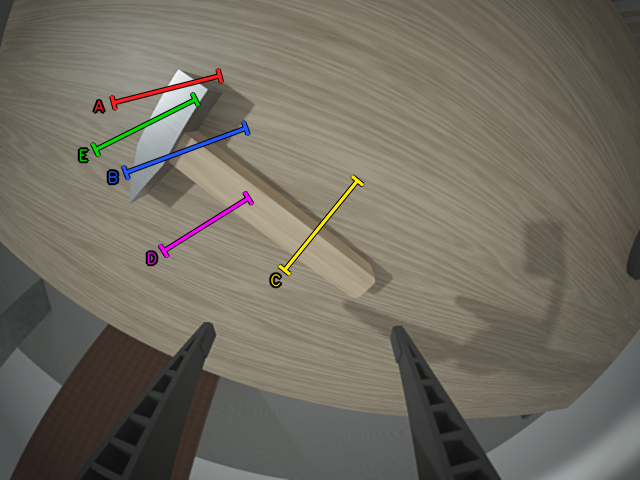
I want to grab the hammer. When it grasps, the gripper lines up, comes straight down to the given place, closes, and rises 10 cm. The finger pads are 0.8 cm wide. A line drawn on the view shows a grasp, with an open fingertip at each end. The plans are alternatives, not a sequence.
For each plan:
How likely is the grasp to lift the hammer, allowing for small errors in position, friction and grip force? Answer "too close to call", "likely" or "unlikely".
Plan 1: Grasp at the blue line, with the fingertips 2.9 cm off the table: unlikely
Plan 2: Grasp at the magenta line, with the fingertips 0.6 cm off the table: unlikely
